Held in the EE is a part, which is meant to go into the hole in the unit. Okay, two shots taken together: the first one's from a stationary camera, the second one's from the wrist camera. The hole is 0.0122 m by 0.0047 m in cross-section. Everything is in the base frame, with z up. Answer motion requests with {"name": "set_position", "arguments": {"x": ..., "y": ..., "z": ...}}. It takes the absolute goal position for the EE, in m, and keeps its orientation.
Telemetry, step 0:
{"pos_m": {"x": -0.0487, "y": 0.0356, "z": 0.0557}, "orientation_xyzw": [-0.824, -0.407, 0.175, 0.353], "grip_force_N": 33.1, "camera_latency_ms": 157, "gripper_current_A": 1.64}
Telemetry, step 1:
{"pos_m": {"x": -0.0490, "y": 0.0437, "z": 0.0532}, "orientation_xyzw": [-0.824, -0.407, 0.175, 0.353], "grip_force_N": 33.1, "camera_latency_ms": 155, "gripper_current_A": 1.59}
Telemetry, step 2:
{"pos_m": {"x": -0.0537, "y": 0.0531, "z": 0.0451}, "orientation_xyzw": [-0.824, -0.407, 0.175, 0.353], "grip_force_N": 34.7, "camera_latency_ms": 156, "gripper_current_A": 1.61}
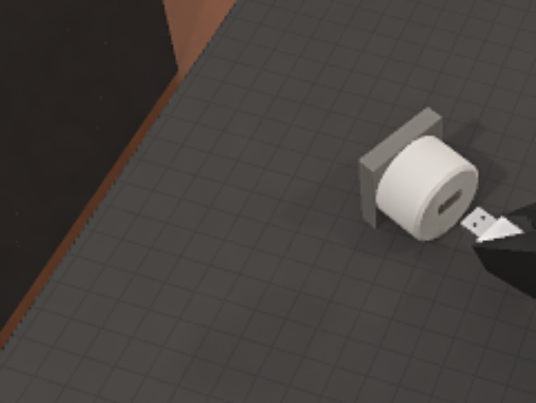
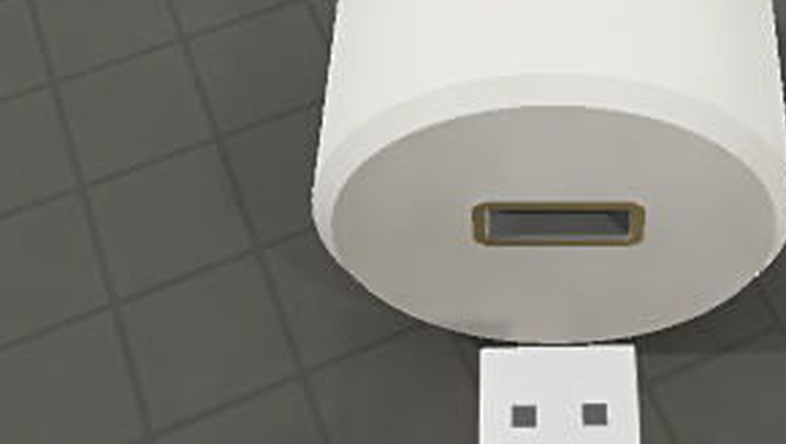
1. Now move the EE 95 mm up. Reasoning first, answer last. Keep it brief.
Now at {"x": -0.0537, "y": 0.0531, "z": 0.0451}
Move by {"x": 0.0000, "y": 0.0000, "z": 0.0950}
x: -0.0537 + 0.0000 = -0.0537
y: 0.0531 + 0.0000 = 0.0531
z: 0.0451 + 0.0950 = 0.1401
Answer: {"name": "set_position", "arguments": {"x": -0.0537, "y": 0.0531, "z": 0.1401}}
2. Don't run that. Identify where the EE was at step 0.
{"x": -0.0487, "y": 0.0356, "z": 0.0557}
